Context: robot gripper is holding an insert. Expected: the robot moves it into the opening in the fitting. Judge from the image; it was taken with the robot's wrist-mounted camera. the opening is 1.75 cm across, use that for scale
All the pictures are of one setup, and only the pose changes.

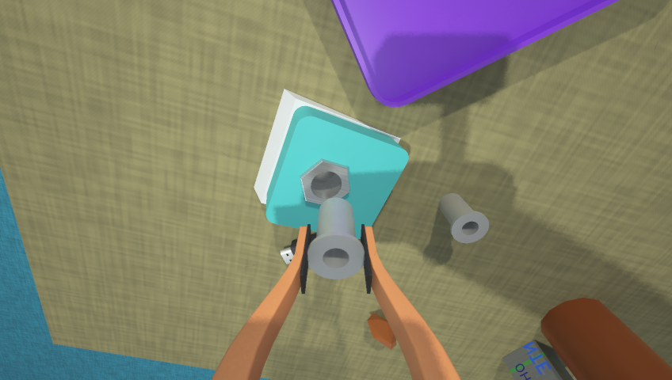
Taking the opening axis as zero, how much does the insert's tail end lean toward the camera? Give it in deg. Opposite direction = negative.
5.2
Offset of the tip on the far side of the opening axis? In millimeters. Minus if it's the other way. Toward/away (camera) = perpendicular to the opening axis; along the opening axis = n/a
1.9

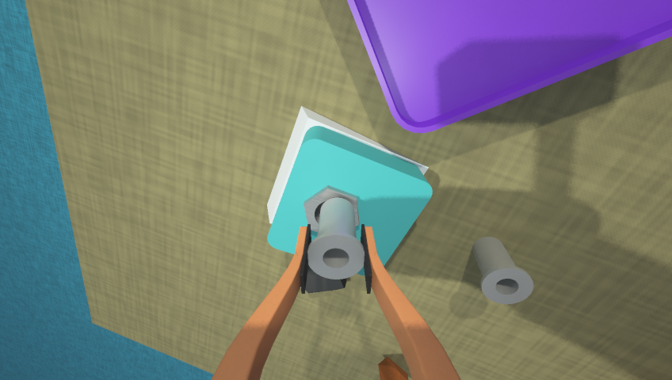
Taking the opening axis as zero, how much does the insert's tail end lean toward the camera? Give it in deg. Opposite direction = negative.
0.0
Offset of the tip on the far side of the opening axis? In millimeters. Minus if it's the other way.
-2.8

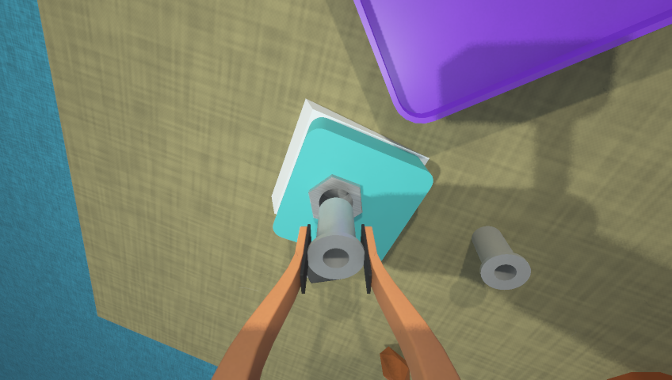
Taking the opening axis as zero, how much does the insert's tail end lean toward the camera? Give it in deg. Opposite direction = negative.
0.0
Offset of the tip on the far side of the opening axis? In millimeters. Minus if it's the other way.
0.0

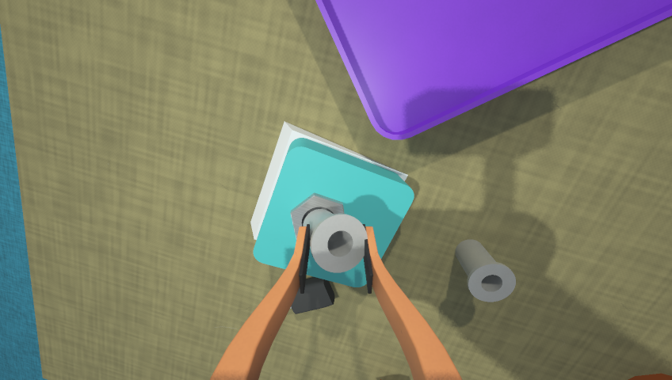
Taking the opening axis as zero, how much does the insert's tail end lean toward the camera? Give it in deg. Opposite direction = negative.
15.8
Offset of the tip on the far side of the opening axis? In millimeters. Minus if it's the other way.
0.0

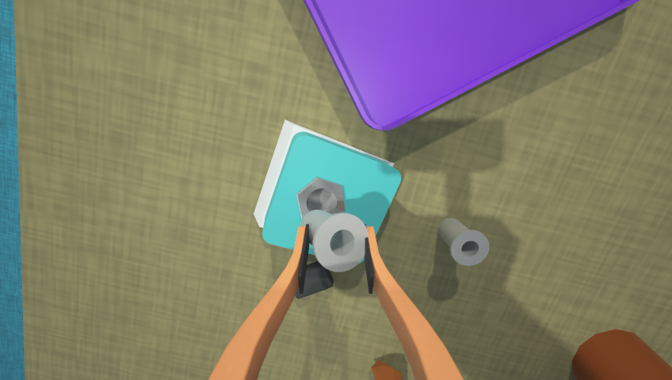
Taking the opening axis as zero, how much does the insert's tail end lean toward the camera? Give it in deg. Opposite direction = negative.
9.5
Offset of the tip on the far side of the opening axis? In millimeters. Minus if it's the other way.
1.5

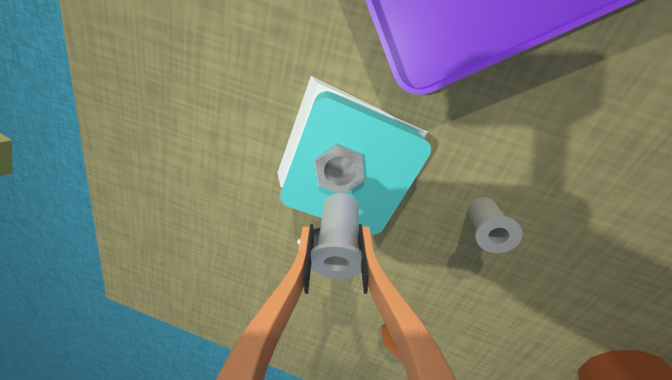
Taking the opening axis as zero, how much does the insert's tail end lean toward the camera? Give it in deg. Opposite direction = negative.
-13.2
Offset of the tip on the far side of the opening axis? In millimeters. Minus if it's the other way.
6.9

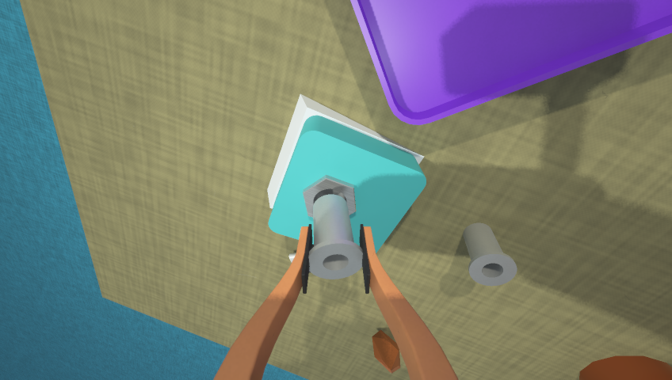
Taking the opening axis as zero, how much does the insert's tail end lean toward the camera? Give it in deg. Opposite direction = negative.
-4.4
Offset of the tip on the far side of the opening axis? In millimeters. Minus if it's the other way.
-4.3
